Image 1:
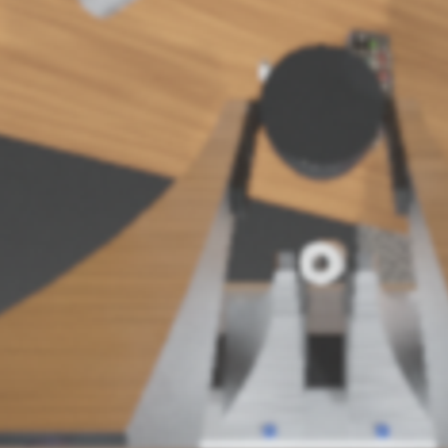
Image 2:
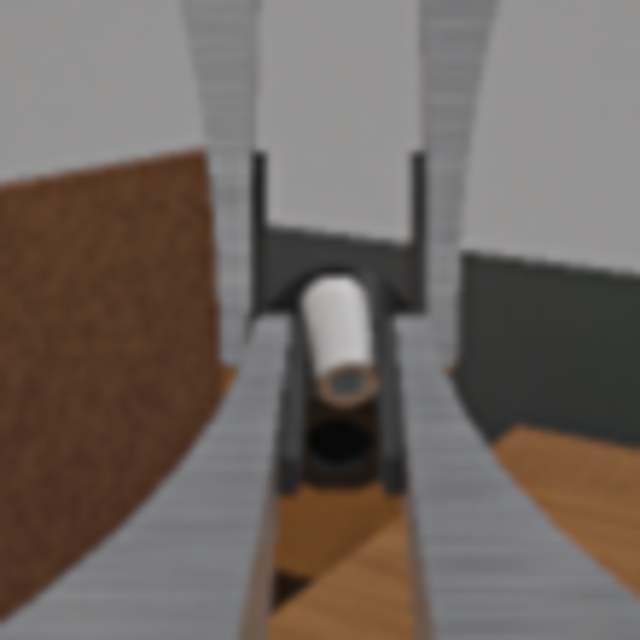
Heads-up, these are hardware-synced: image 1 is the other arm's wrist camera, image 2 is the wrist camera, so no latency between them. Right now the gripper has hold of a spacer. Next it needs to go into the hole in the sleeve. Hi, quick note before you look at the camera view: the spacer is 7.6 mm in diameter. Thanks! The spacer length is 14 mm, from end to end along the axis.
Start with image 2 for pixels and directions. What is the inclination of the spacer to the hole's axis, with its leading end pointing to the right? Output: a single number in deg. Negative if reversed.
-8
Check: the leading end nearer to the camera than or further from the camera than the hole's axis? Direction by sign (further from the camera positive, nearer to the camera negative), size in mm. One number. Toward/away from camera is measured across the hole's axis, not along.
-25.8
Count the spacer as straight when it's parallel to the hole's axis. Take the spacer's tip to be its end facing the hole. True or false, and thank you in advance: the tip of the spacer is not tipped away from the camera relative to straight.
True
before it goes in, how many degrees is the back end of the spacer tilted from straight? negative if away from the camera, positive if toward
-8°
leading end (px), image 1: (320, 263)
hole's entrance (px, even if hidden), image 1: (322, 135)
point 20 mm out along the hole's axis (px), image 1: (322, 154)
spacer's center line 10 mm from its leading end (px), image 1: (326, 259)
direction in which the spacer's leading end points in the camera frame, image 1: [-0.13, -0.11, -0.98]
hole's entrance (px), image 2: (337, 445)
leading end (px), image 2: (333, 300)
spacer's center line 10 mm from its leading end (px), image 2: (344, 358)
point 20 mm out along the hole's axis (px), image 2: (336, 554)
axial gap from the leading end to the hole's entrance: 1.1 mm
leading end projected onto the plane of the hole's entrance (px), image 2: (333, 295)
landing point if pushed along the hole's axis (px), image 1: (320, 262)
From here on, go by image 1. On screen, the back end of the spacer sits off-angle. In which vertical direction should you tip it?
Down
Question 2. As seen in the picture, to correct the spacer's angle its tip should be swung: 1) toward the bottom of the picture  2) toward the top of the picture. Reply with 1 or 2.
2
